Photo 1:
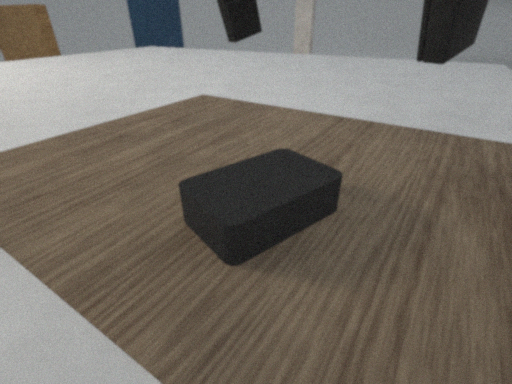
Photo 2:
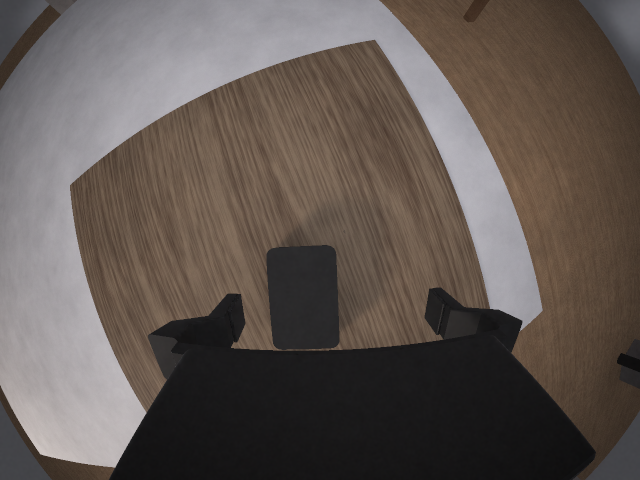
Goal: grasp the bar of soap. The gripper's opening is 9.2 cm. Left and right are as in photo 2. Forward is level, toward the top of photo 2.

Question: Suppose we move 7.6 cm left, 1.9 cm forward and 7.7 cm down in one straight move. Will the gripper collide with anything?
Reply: Yes

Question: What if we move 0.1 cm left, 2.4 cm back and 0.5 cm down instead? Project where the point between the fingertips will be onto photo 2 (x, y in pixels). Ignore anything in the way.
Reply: (333, 350)

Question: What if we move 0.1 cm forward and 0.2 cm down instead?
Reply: (336, 306)

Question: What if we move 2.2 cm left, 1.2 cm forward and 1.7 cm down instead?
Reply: (293, 279)

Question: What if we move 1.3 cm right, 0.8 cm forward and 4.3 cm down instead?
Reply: (352, 279)

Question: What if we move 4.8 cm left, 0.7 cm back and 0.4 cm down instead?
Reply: (242, 317)

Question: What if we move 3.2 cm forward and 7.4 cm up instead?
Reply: (369, 240)

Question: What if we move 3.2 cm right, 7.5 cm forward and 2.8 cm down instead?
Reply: (385, 171)
